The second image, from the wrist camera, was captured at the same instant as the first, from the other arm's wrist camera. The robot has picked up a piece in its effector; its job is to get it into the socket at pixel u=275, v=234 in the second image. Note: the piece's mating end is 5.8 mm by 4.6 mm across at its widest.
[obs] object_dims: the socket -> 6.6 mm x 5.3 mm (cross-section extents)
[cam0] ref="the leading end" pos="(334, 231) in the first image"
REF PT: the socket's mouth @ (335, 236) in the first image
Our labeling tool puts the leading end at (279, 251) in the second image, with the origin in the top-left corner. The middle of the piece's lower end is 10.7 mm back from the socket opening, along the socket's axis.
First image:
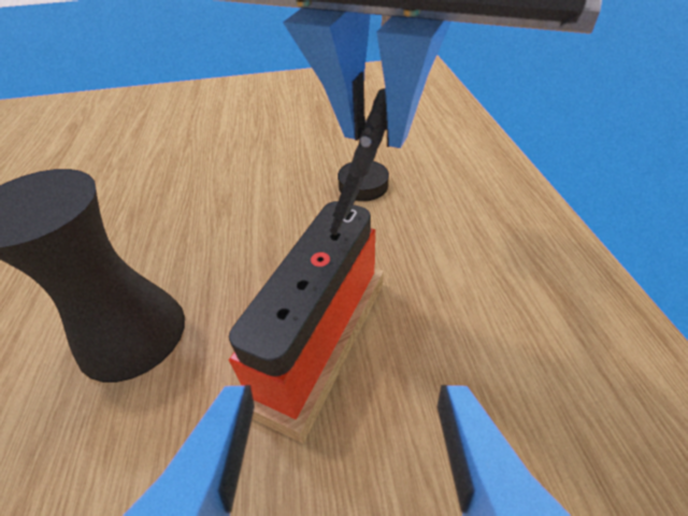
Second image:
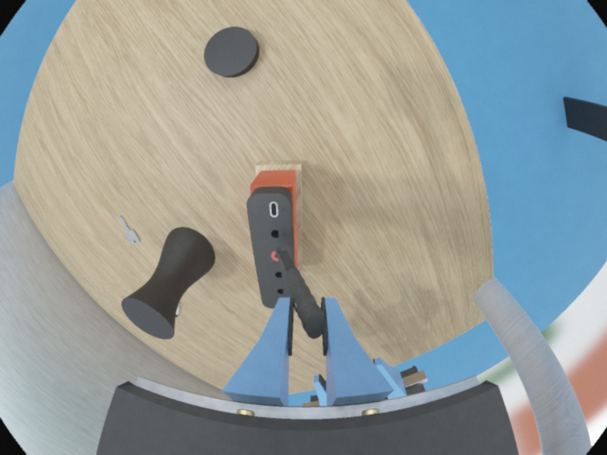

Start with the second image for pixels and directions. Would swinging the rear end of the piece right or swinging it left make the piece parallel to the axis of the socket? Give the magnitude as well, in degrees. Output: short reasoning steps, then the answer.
Leading end at (279, 251)
50 mm back along its center line: (299, 293)
If it were straight, that would be at (269, 309)
The difference has a component of 25.6 px right
At about 2.09 px/mm, that's 25.6 / 2.09 = 12.2 mm
Its rear end leans asin(12.2 / 50) = 14° that way, so its leading end points left
Answer: Left, 14°
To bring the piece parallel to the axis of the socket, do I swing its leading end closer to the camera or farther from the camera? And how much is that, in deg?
Closer, 14°
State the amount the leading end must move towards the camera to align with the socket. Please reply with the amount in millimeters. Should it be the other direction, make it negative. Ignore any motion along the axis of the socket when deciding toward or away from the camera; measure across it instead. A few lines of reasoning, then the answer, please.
The second image: leading end at (279, 251), socket at (275, 234)
The first image: leading end at (334, 231), socket at (335, 236)
Let g be the gap along the axis, d the offset away from the second image's camera, and s the offset to the right in the second image
s ≈ 4.6 mm
In the second image it looks 10.4 mm out along the axis: 0.53 g + 0.85 d - 0.02 s = 10.4
In the first image it looks 2.7 mm out along the axis: 0.73 g - 0.51 d - 0.46 s = 2.7
Solving: g = 10.6 mm, d = 5.7 mm
Answer: 5.7
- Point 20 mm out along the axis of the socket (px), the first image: (333, 207)
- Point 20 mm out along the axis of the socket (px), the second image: (271, 251)
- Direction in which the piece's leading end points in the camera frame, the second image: [-0.29, -0.30, 0.91]
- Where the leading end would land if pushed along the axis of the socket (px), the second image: (280, 242)
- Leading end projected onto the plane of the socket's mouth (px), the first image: (335, 246)
